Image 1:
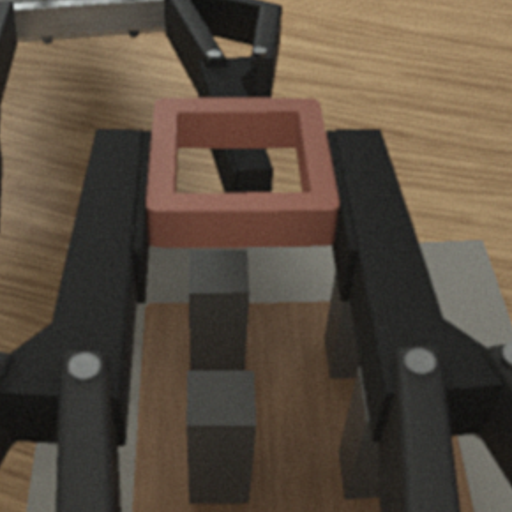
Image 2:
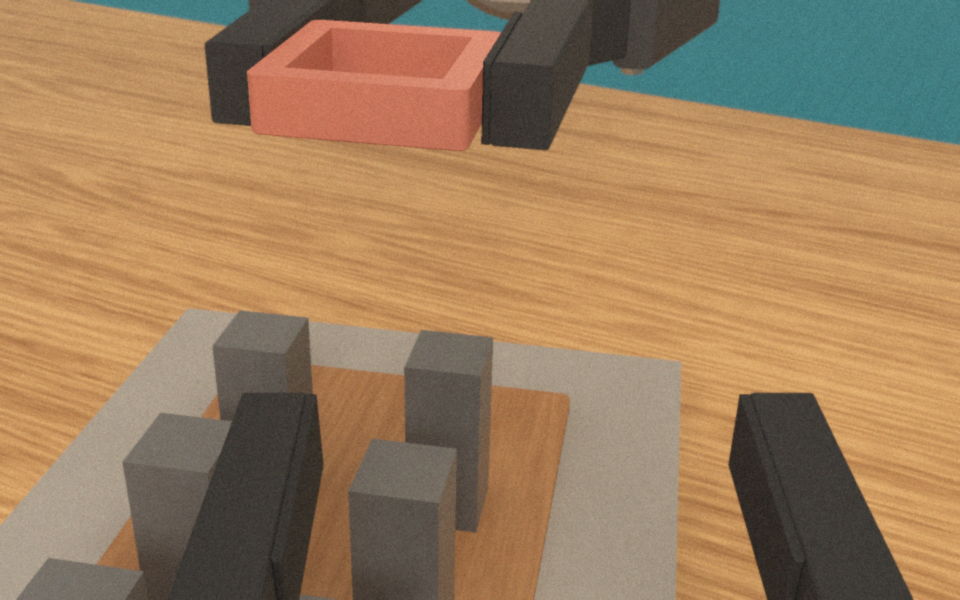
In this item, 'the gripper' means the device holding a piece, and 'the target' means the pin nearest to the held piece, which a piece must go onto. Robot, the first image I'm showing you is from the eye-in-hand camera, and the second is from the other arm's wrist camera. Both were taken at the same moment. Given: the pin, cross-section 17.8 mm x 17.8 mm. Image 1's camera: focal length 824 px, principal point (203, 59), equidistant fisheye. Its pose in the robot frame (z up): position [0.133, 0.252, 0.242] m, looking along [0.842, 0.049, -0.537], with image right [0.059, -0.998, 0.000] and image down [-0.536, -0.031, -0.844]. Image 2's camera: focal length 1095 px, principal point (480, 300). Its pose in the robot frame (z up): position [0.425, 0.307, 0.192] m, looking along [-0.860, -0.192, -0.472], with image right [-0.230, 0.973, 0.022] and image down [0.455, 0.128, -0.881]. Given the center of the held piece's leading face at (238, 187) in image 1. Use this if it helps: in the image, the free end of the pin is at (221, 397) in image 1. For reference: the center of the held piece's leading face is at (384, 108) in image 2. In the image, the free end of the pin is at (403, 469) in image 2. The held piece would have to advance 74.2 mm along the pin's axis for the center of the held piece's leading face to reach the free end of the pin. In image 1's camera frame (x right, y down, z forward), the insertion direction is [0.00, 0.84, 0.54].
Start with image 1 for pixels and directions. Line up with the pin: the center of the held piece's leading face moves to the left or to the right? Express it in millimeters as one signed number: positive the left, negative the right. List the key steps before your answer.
Bottom at (238, 187), pin at (221, 397)
Gap along the axis ≈ 74.2 mm
Pushed straight on, it lands at (230, 396)
Its miss has a component of 9.6 px to the right
Scale that way ≈ 3.83 px/mm
Offset = 9.6 / 3.83 = 2.5 mm
Answer: 2.5
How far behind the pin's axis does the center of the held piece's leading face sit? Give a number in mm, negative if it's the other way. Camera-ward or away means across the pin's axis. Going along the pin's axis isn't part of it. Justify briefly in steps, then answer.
Image 1: bottom at (238, 187), pin at (221, 397)
Image 2: bottom at (384, 108), pin at (403, 469)
Let g be the gap along the axis, d the offset away from image 1's camera, and s the offset to the right in image 1
s ≈ 2.5 mm
In image 1 it looks 41.8 mm out along the axis: 0.56 g + 0.83 d - 0.01 s = 41.8
In image 2 it looks 59.5 mm out along the axis: 0.8 g - 0.58 d + 0.17 s = 59.5
Solving: g = 74.1 mm, d = 0.4 mm
Answer: 0.4
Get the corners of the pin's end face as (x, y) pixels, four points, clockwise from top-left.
(187, 370), (253, 370), (256, 425), (186, 425)
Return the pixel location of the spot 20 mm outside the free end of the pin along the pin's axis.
(222, 352)
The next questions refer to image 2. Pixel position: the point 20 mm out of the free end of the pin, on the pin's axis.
(402, 384)
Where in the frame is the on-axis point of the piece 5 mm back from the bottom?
(383, 79)
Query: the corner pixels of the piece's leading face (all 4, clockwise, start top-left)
(248, 134), (315, 72), (502, 85), (467, 152)
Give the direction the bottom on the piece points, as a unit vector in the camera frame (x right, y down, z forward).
[-0.02, 0.88, 0.47]
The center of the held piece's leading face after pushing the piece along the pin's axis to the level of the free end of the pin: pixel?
(391, 468)
